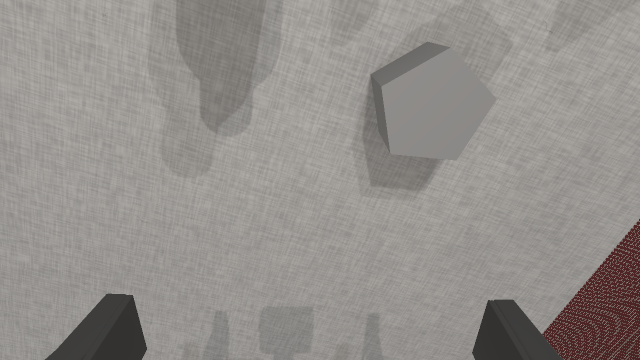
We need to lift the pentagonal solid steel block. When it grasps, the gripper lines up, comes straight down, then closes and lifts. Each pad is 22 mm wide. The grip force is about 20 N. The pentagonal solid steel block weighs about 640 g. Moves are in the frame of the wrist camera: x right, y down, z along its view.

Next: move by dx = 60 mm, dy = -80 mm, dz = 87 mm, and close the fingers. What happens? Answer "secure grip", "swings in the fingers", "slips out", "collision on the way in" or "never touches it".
secure grip

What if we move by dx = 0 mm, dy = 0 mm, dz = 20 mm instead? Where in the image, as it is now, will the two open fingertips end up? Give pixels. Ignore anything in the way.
(169, 299) and (453, 303)
